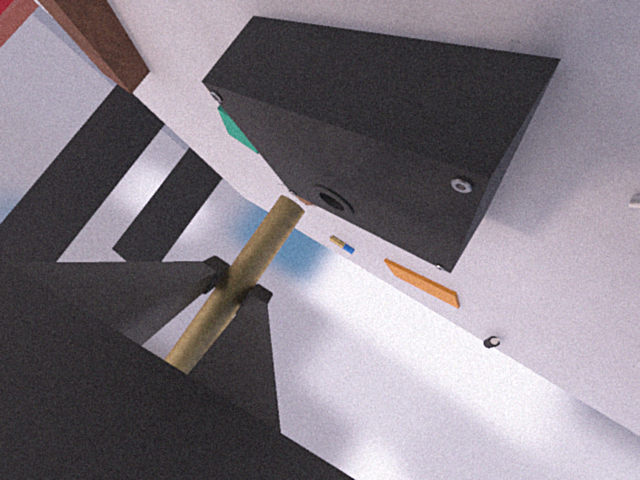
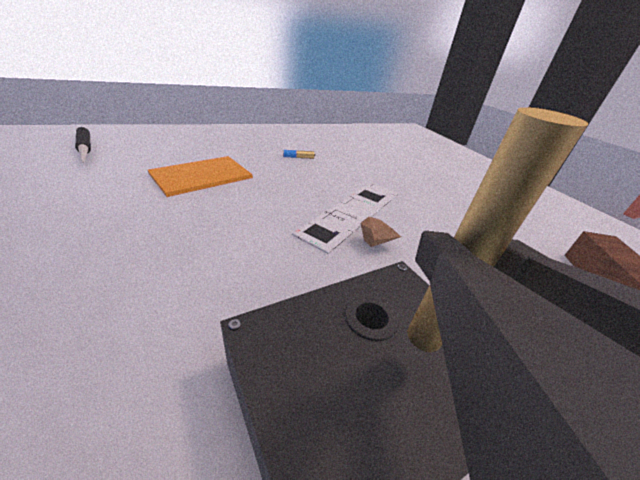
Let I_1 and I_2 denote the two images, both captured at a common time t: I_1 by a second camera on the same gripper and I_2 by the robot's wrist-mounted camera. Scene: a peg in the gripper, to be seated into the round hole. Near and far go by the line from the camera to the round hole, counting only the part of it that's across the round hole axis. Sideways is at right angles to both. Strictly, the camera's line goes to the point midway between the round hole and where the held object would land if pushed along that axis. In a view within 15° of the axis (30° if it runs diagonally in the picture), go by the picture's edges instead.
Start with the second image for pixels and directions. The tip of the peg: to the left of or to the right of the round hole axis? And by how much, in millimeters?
23 mm right
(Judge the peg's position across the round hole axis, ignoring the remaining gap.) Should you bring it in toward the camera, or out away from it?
Out away from it
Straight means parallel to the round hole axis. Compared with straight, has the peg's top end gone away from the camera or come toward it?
Toward
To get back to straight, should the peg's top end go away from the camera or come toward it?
Away
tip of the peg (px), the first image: [292, 204]
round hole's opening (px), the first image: [331, 202]
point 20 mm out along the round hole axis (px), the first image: [311, 232]
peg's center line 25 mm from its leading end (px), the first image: [260, 249]
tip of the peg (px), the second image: [424, 336]
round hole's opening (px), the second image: [372, 315]
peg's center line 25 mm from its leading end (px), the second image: [447, 295]
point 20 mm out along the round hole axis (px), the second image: [381, 287]
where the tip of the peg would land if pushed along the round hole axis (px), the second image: [411, 360]
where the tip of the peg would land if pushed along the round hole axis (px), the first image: [313, 173]
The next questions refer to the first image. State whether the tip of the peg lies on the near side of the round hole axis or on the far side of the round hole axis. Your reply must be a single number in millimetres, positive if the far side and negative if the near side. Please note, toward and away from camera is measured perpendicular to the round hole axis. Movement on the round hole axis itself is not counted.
-22
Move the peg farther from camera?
Yes
